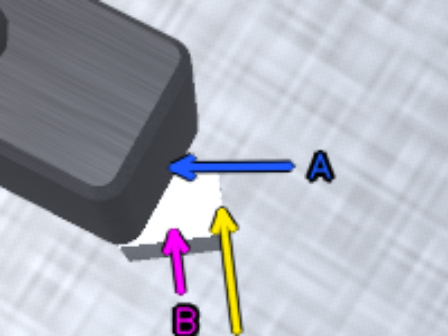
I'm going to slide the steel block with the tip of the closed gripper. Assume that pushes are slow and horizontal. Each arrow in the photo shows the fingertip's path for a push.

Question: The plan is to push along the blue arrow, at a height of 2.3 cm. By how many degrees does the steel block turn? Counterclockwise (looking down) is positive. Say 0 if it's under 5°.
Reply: 42
